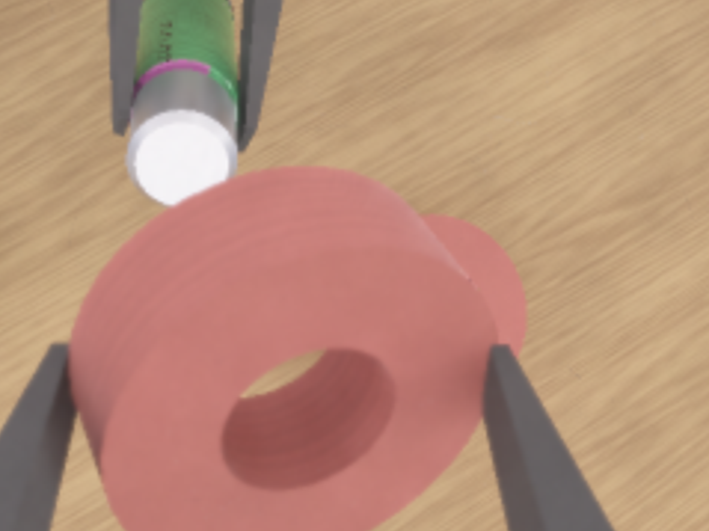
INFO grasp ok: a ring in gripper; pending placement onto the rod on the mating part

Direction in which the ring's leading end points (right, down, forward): [-0.36, -0.56, 0.75]

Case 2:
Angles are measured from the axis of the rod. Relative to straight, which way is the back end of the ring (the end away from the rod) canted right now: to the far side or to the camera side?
Far side

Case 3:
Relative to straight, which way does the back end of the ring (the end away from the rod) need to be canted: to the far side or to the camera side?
Camera side
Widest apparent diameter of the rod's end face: 93 px
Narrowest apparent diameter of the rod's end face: 82 px
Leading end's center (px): [260, 331]
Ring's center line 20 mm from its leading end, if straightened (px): [267, 413]
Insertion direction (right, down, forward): [-0.07, -0.49, 0.87]

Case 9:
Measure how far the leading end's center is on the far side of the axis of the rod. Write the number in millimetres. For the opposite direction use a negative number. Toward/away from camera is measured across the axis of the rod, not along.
-8.0

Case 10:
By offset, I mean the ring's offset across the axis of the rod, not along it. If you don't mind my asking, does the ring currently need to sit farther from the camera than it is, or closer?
farther
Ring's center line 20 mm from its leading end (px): [309, 420]
